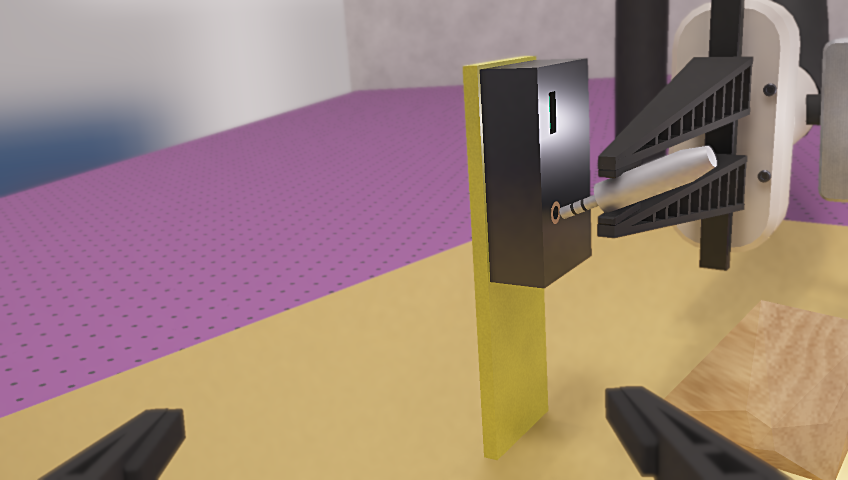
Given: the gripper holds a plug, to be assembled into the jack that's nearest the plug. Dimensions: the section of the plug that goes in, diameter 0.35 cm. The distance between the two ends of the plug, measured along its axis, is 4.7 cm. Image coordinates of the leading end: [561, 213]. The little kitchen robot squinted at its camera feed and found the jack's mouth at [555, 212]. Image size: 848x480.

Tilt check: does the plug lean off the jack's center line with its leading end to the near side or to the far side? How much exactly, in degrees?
6° to the far side
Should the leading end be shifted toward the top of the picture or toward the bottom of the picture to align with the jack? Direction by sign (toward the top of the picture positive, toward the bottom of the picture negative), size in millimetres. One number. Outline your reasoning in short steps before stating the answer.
Leading end at [561, 213], jack at [555, 212]
Gap along the axis ≈ 3.8 mm
Pushed straight in, it lands at [549, 213]
Its miss has a component of 0.8 px toward the bottom of the picture
Scale that way ≈ 3.3 px/mm
Offset = 0.8 / 3.3 = 0.2 mm
Answer: 0.2
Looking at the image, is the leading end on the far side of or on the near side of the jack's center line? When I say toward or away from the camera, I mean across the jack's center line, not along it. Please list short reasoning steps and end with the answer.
Leading end at [561, 213], jack at [555, 212]
Gap along the axis ≈ 3.8 mm
Pushed straight in, it lands at [549, 213]
Its miss has a component of 5.8 px to the near side
Scale that way ≈ 1.35 px/mm
Offset = 5.8 / 1.35 = 4.3 mm
Answer: near side
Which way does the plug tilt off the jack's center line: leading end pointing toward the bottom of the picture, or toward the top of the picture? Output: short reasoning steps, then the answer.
Leading end at [561, 213]
30 mm back along its center line: [652, 178]
If it were straight, that would be at [660, 220]
The difference has a component of 40.9 px toward the top of the picture
At about 3.59 px/mm, that's 40.9 / 3.59 = 11.4 mm
Its rear end leans asin(11.4 / 30) = 22° that way, so its leading end points toward the bottom of the picture
Answer: down
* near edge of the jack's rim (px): [552, 212]
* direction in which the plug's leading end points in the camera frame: [-0.75, 0.31, 0.59]
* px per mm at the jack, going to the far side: 1.3
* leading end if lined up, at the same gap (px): [567, 213]
